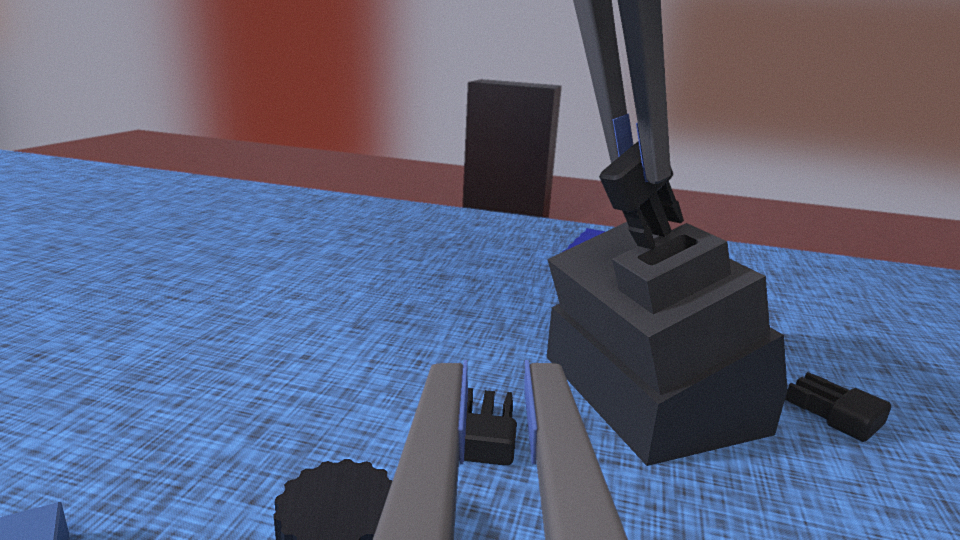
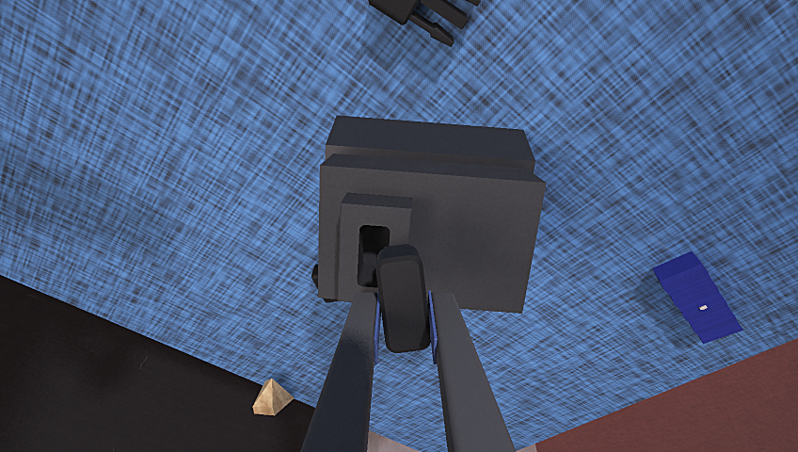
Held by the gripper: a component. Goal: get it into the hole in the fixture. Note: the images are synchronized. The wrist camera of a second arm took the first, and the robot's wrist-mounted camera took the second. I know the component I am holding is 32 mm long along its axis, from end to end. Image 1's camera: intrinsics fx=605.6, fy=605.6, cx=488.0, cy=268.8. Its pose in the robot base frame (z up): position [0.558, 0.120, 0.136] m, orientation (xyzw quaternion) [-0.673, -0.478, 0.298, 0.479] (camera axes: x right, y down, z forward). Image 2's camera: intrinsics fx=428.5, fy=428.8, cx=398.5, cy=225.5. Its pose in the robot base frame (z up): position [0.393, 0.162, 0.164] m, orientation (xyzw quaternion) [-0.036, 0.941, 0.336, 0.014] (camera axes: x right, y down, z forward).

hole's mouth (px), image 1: (667,249)
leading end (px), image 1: (660,233)
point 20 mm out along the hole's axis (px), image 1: (659,197)
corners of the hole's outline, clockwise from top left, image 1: (635,257), (683,233), (700,241), (651,266)
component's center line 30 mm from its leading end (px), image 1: (631,161)
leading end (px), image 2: (400,272)
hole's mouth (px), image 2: (373,257)
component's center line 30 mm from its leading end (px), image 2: (403,303)
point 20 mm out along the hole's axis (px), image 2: (366,286)
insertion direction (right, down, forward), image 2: [0.03, -0.31, 0.95]
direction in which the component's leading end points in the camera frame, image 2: [-0.03, -0.13, 0.99]
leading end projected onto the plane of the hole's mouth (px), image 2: (400,270)
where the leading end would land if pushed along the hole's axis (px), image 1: (661,237)
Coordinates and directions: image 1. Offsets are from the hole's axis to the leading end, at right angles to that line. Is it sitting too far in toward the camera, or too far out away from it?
Too far out away from it
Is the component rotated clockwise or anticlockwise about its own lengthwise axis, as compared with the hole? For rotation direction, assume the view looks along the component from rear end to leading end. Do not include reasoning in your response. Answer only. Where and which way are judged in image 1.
anticlockwise
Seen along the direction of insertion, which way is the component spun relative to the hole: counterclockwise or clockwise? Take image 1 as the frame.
It's spun counterclockwise.
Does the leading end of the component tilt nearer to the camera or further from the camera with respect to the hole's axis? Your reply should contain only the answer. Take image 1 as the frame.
further
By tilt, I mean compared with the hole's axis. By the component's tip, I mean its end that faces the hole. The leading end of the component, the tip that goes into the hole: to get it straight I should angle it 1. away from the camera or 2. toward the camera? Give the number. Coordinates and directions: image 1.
2
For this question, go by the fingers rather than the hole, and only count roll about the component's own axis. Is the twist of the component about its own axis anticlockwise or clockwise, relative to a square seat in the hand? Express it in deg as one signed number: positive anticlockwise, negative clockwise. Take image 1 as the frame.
7
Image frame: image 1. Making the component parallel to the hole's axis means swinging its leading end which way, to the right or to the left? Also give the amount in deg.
left, 10°
